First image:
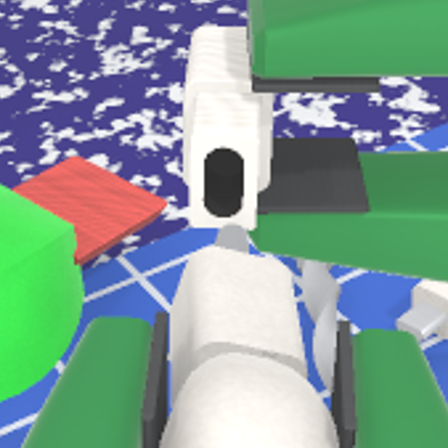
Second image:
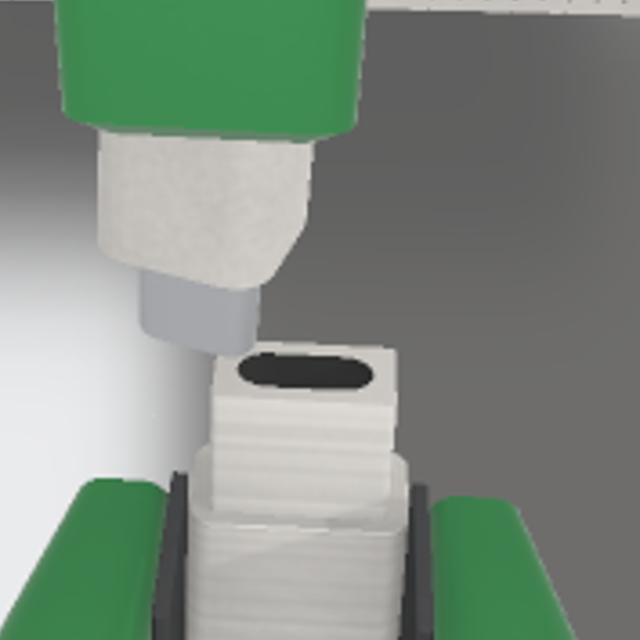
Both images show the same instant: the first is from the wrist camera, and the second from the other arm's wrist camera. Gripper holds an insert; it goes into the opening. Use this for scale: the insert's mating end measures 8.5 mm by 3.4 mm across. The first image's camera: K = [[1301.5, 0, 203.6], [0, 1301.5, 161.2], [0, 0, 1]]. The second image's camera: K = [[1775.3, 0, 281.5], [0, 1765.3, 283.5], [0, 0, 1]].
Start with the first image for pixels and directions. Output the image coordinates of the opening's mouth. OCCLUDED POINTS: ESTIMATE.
(223, 183)
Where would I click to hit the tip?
(225, 252)
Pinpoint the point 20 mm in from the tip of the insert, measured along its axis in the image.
(236, 363)
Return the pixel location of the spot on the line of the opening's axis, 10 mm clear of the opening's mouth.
(219, 234)
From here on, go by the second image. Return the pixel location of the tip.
(196, 334)
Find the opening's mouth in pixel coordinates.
(305, 371)
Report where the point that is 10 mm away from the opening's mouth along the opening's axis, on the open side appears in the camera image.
(312, 246)
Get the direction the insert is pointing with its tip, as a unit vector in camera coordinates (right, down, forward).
[-0.07, 0.82, 0.57]
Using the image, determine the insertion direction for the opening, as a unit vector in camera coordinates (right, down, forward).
[-0.04, 0.87, 0.48]
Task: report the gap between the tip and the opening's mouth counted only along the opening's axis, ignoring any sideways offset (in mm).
3 mm
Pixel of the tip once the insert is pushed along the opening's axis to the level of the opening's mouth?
(196, 369)
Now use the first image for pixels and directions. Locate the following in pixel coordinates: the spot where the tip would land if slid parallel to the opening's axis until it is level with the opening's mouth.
(226, 237)
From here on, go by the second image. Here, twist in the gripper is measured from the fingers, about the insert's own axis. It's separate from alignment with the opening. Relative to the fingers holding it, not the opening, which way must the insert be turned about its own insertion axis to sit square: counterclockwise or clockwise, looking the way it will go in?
Counterclockwise
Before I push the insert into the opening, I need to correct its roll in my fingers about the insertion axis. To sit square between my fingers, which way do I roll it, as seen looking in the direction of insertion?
Counterclockwise
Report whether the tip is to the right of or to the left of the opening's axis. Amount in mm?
left, 8 mm
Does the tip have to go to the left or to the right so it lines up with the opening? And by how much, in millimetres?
right, 8 mm
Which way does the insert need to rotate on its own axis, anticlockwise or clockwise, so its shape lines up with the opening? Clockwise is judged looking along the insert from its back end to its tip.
anticlockwise
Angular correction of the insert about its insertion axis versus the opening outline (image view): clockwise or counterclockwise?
counterclockwise
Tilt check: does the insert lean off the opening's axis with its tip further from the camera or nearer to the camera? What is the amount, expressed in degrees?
further, 6°
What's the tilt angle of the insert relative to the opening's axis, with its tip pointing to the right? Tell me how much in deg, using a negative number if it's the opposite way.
-2
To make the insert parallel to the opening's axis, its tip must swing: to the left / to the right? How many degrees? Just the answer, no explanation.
right, 2°
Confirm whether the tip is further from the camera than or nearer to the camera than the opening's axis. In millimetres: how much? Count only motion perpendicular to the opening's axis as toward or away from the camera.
0 mm
